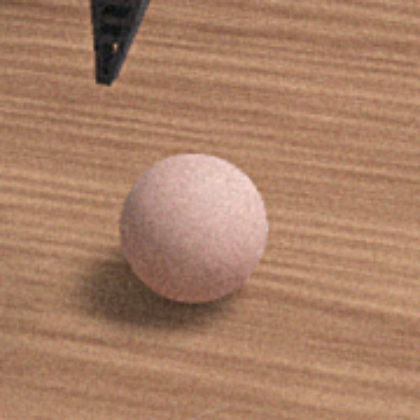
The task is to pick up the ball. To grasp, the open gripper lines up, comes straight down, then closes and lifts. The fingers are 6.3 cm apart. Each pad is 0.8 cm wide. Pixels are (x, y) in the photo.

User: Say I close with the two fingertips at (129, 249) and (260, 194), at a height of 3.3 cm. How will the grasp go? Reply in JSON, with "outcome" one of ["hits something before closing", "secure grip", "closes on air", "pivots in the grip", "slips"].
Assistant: {"outcome": "secure grip"}
